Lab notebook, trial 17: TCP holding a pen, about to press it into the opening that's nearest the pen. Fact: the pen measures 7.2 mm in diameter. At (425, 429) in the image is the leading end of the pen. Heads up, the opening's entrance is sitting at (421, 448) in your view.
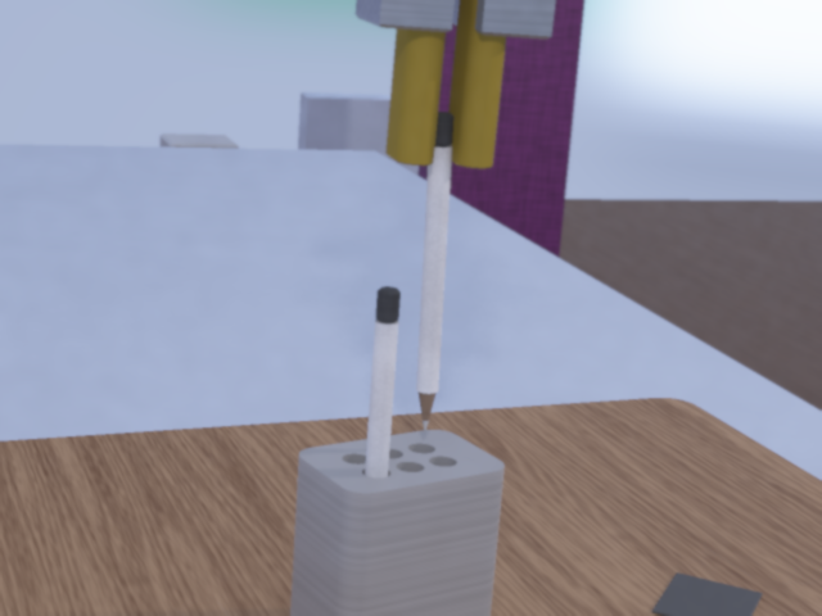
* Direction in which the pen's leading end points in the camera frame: [-0.05, 0.96, 0.26]

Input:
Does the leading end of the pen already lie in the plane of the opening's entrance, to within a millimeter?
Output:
No
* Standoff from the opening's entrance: 7 mm
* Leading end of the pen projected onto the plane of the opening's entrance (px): (423, 450)

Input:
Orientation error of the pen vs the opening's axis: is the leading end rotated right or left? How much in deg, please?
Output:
1 deg right

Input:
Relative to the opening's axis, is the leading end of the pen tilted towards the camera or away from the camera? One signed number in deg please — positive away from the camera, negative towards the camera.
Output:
0
